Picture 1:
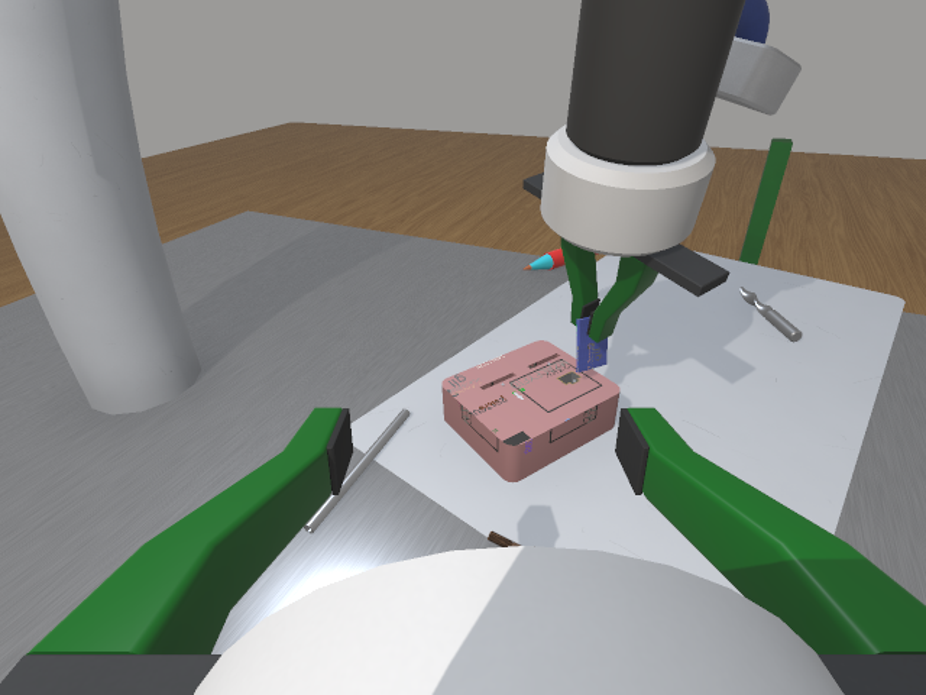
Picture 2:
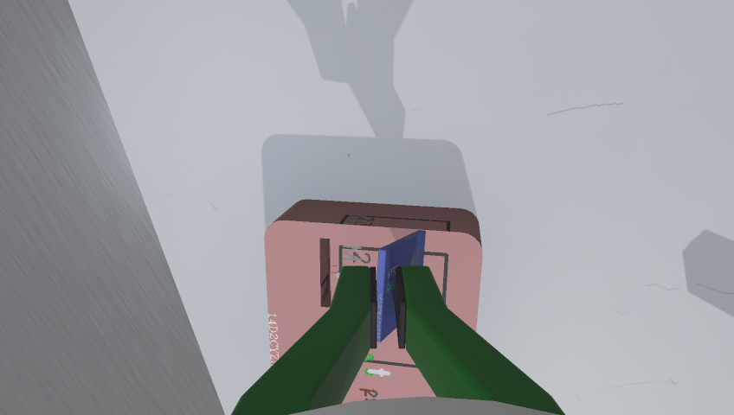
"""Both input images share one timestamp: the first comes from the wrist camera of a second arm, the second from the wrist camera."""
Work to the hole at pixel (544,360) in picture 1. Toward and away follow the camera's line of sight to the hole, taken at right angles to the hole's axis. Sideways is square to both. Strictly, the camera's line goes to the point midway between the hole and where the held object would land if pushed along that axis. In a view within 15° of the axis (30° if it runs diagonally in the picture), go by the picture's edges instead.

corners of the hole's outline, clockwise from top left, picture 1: (526, 366), (556, 353), (560, 355), (530, 368)
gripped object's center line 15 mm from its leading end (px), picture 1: (592, 344)
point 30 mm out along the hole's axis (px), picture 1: (546, 320)
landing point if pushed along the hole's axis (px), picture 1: (590, 380)
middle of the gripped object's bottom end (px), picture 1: (591, 368)
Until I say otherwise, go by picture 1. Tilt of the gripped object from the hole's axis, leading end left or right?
right
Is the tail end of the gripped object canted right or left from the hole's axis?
left
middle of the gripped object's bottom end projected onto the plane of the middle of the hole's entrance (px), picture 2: (422, 257)
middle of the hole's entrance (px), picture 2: (325, 273)
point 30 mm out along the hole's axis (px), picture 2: (298, 316)
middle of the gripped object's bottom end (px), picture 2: (420, 268)
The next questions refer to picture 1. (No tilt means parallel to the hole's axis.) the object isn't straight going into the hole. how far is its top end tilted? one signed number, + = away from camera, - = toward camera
+16.3°
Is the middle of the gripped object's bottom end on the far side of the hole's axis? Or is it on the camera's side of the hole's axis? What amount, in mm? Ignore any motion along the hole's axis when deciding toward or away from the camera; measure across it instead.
camera's side, 16.2 mm
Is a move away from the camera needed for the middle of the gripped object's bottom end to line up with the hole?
yes
